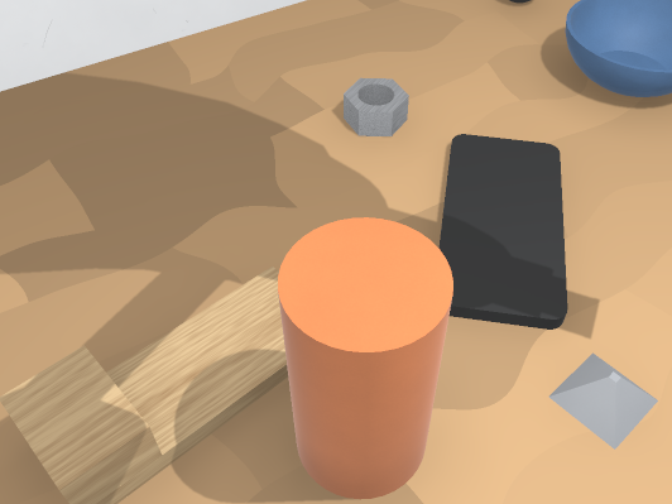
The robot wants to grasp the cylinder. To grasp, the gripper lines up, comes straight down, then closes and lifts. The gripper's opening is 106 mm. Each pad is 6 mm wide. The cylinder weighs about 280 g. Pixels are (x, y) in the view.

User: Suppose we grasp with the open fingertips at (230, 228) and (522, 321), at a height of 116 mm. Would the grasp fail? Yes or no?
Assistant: Yes
